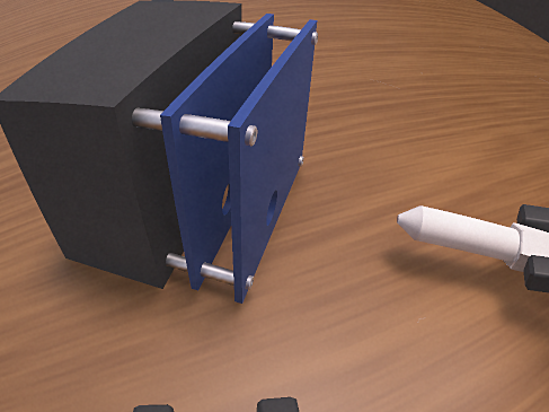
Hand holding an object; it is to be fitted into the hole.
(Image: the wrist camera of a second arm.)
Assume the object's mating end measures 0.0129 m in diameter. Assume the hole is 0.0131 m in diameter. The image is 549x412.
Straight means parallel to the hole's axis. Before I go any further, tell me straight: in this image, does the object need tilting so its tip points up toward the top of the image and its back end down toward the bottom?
Yes

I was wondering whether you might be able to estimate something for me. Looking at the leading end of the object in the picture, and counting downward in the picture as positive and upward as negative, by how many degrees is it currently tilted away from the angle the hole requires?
+5.0°

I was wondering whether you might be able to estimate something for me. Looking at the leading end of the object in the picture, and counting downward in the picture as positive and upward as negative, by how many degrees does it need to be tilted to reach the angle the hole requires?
-5.0°

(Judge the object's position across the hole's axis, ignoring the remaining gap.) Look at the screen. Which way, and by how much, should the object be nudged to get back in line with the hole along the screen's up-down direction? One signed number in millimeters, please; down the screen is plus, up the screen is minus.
+8.1 mm

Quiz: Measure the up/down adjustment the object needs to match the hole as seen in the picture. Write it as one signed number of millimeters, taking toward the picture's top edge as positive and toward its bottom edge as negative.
-8.1 mm

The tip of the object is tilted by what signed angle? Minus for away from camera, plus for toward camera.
+5.0°

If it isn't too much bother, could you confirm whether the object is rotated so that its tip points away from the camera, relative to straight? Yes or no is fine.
No

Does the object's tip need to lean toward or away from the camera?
It needs to lean away from the camera.

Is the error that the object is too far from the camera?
Yes

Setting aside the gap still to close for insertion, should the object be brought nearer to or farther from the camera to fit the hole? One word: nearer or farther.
nearer

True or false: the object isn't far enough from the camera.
False
